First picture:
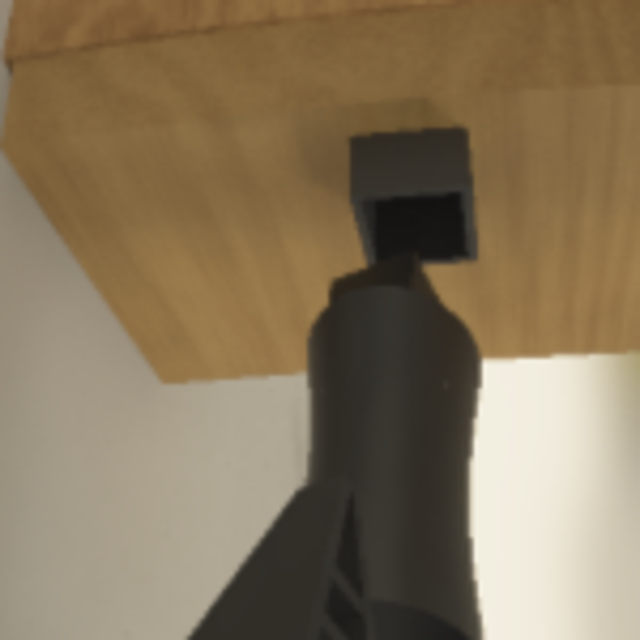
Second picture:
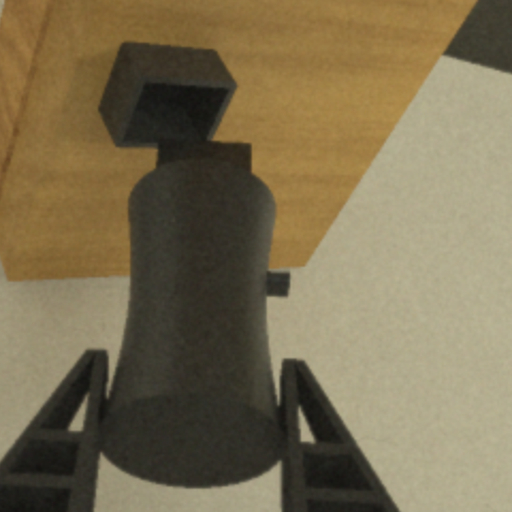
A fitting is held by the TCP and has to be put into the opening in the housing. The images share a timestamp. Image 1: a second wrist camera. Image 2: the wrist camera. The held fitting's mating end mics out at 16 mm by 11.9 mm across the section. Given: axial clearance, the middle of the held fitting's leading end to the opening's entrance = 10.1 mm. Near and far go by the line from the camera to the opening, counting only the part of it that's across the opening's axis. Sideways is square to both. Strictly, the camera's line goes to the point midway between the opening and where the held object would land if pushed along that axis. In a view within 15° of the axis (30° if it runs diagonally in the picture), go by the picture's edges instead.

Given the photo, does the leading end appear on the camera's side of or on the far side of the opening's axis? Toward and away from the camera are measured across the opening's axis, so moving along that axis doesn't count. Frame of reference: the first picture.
far side
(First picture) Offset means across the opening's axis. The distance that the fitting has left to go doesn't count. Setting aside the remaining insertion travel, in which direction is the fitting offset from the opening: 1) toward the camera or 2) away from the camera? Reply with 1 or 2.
2
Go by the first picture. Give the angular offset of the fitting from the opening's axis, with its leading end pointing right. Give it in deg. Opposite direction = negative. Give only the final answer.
2
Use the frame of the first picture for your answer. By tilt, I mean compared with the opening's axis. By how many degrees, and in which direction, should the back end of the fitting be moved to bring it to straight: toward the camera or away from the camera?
25°, away from the camera
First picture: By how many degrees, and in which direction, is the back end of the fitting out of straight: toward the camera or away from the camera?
25°, toward the camera
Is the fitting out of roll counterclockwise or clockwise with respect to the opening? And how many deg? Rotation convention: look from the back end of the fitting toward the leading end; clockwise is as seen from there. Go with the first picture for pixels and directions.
counterclockwise, 19°
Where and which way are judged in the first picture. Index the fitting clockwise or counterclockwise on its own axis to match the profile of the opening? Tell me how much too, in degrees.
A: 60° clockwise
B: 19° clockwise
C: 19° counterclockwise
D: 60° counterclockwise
B
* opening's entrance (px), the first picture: [417, 229]
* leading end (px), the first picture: [397, 307]
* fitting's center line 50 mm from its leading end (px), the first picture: [383, 602]
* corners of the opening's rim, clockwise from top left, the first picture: [360, 199], [461, 191], [468, 258], [376, 264]
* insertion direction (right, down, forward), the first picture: [-0.02, -0.95, 0.31]
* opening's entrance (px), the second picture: [176, 115]
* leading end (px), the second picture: [203, 166]
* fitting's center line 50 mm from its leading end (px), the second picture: [193, 387]
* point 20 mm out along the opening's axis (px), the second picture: [218, 192]
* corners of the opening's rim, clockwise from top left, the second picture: [144, 82], [230, 88], [203, 144], [121, 141]
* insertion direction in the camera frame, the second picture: [-0.37, -0.77, 0.52]
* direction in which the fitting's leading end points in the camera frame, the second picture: [0.04, -0.73, 0.68]
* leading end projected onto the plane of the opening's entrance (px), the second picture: [183, 129]
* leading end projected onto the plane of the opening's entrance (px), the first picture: [395, 241]
